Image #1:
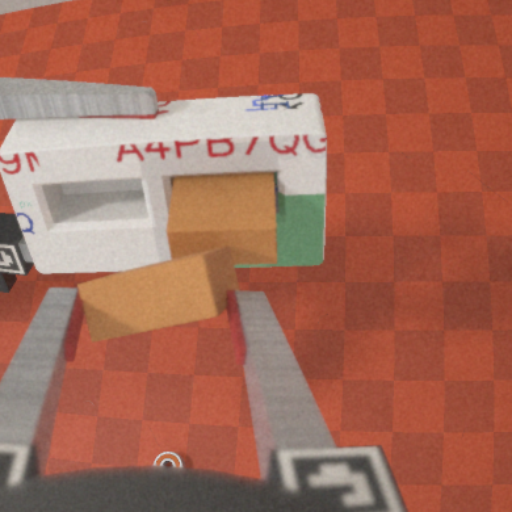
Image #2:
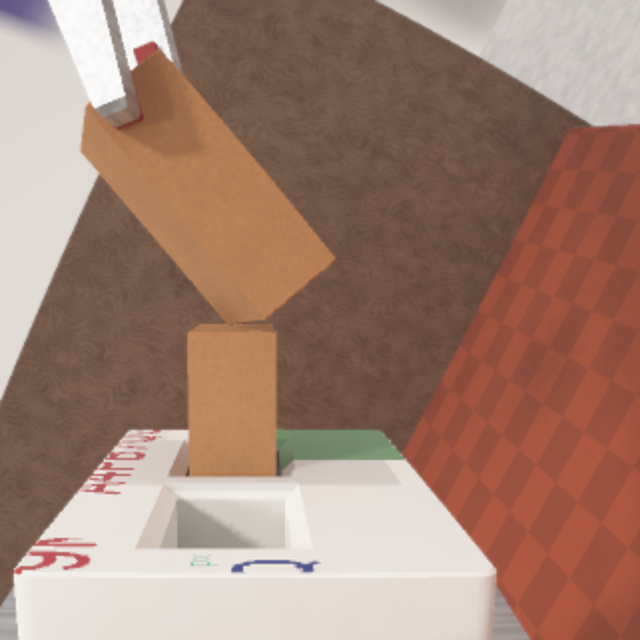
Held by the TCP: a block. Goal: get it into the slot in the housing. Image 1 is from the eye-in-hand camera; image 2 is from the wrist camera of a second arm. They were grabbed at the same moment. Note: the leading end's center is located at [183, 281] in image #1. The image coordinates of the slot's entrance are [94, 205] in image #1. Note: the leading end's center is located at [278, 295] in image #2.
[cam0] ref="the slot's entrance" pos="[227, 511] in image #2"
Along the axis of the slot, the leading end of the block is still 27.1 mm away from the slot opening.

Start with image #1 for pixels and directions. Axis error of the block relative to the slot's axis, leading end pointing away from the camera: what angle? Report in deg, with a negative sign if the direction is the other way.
+37
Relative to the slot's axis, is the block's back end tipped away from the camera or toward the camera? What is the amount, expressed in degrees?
Toward, 37 deg
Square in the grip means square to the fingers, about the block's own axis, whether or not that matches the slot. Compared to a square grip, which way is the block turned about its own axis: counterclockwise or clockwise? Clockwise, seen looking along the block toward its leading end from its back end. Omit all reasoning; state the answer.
Counterclockwise
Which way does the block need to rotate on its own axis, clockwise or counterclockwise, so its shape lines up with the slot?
Clockwise
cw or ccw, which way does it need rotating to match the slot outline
cw
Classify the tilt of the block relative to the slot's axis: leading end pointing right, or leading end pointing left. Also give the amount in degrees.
Right, 16 deg
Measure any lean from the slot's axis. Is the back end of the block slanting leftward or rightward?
It slants leftward.
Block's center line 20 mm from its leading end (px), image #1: [166, 290]
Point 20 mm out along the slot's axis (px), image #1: [81, 249]
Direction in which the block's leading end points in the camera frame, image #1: [0.26, -0.08, 0.96]
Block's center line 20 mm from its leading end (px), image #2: [195, 196]
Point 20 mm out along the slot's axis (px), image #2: [227, 355]
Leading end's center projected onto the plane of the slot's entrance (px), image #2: [277, 468]
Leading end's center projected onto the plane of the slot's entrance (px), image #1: [190, 218]
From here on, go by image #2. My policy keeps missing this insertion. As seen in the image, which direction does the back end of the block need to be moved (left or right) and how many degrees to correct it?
Right, 39 degrees
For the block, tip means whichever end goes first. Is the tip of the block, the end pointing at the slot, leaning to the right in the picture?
Yes
